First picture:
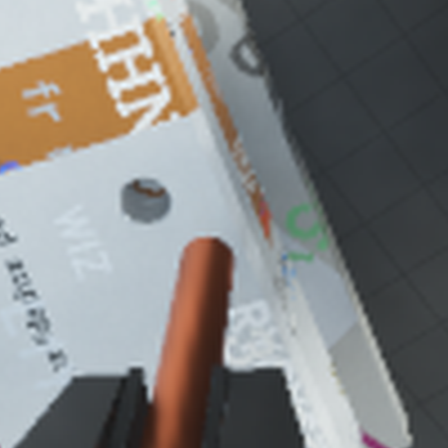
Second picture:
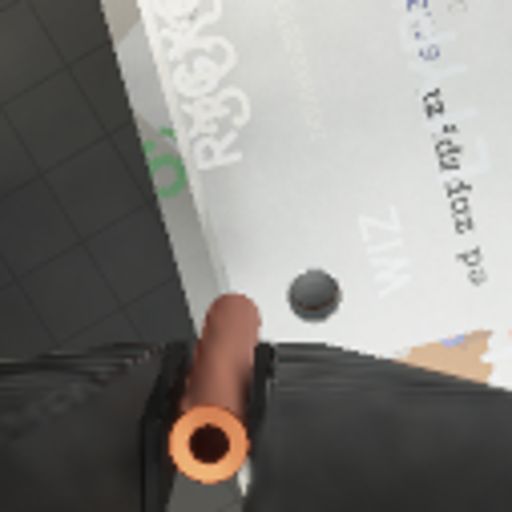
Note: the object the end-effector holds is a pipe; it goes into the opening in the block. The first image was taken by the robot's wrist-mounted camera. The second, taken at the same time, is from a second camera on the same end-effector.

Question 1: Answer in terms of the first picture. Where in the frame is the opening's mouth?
(144, 201)
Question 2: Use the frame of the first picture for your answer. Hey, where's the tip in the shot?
(207, 260)
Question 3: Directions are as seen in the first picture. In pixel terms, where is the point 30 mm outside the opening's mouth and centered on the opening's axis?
(114, 305)
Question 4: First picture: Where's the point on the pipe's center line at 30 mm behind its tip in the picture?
(186, 391)
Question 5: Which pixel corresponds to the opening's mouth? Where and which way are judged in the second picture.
(314, 295)
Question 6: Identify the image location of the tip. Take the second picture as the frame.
(233, 320)
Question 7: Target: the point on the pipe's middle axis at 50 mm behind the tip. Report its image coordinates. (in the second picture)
(214, 418)
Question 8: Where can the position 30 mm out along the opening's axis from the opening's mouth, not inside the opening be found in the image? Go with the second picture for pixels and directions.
(319, 337)
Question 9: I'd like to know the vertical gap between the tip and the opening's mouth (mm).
19 mm
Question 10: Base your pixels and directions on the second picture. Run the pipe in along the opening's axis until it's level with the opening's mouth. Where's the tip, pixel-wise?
(238, 295)
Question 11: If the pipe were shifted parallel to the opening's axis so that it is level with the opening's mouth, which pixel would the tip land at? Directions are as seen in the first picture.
(217, 198)
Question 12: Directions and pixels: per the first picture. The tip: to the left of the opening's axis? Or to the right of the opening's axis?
right
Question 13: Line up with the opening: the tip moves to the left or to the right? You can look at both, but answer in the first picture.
left
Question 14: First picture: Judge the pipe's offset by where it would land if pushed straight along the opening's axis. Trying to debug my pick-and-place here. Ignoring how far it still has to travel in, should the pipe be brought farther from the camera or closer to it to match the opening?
Farther
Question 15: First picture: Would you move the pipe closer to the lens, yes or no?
No
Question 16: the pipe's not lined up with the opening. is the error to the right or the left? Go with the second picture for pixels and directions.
to the left
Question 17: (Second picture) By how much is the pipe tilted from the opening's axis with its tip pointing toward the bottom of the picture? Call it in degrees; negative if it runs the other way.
0
